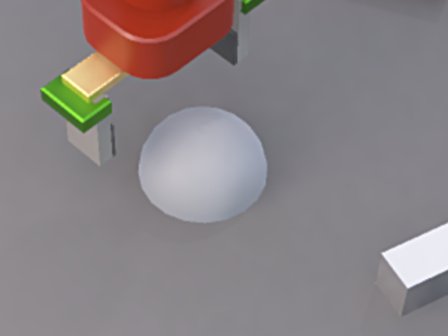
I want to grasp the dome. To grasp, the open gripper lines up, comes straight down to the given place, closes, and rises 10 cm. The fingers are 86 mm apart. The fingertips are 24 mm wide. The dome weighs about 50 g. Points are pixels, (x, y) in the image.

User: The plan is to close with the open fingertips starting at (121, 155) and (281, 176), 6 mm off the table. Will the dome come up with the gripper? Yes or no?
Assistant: Yes
